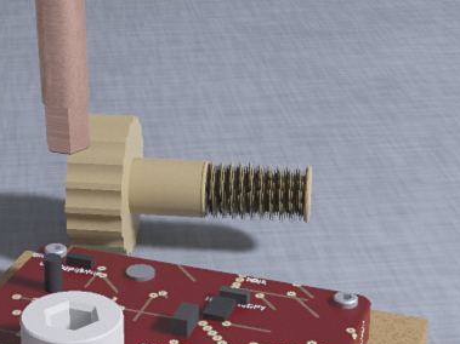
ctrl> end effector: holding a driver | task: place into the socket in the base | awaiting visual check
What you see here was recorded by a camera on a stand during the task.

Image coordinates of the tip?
[68, 146]
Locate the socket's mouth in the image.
[71, 315]
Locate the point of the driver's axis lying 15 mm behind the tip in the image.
[64, 74]
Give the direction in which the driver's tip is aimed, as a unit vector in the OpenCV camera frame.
[0.04, 0.89, 0.45]
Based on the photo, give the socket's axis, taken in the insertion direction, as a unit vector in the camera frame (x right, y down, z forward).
[0.03, 0.91, 0.41]
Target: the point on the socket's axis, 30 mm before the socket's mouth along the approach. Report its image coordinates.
[66, 183]
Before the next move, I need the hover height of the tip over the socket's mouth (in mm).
37.9 mm
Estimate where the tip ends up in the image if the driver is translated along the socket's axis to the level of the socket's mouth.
[75, 315]
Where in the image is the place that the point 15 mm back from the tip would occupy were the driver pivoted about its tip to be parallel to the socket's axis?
[65, 73]
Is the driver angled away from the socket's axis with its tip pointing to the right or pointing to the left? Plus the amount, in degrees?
Right, 1 deg
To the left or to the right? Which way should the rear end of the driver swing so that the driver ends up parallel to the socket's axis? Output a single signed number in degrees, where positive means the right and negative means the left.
+1
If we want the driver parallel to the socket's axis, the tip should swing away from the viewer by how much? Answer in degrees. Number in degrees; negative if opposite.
-2
